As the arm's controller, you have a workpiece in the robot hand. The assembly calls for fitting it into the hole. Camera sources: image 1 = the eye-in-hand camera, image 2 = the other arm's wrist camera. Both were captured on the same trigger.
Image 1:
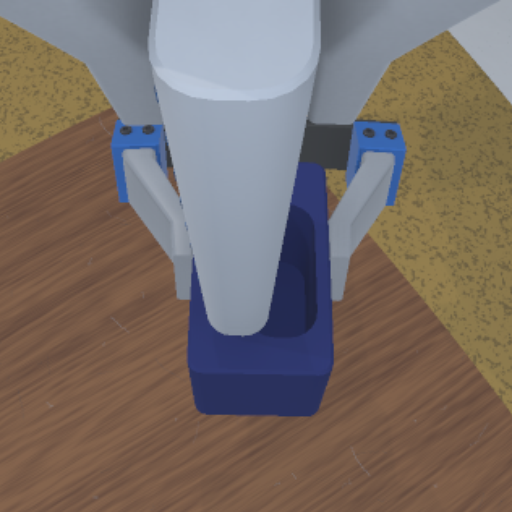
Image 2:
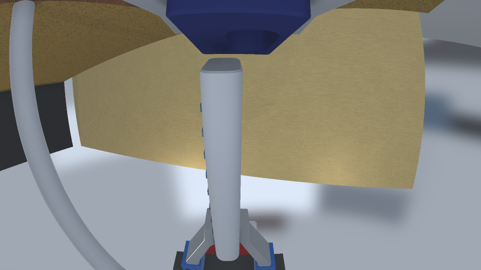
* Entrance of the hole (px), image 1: (281, 266)
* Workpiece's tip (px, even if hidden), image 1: (239, 261)
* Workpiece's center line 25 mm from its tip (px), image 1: (239, 232)
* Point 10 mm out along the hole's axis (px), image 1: (283, 248)
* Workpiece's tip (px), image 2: (222, 63)
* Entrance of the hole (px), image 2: (249, 43)
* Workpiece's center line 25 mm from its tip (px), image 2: (223, 113)
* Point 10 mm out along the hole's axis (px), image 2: (249, 65)
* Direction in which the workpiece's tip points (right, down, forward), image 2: [0.01, -0.89, -0.46]
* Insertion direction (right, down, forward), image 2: [0.01, -0.98, -0.22]
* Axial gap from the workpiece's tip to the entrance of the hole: 9 mm
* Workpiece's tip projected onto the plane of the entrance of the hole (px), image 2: (222, 44)
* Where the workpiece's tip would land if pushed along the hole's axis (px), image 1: (239, 277)
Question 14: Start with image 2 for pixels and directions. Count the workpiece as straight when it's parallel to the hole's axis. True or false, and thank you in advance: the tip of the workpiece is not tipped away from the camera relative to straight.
True
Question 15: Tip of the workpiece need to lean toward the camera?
No
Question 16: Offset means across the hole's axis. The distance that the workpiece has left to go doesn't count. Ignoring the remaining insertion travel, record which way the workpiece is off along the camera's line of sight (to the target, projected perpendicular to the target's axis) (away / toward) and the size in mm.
Away, 4 mm
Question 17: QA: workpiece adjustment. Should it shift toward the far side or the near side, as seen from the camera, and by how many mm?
Near side, 4 mm
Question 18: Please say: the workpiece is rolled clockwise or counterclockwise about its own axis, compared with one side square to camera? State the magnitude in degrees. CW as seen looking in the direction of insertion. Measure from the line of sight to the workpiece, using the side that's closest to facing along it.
2° counterclockwise
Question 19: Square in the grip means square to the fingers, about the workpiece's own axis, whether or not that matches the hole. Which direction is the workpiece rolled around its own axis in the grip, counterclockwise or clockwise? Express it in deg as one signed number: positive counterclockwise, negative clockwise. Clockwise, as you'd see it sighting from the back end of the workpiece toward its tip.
-2
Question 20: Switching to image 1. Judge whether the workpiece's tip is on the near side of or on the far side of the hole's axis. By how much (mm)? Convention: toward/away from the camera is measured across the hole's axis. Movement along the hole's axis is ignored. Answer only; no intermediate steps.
4 mm to the near side
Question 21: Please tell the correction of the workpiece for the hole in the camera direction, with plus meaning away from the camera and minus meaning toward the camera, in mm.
+4 mm
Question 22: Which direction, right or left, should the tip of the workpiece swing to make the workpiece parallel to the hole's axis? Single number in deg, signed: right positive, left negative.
1
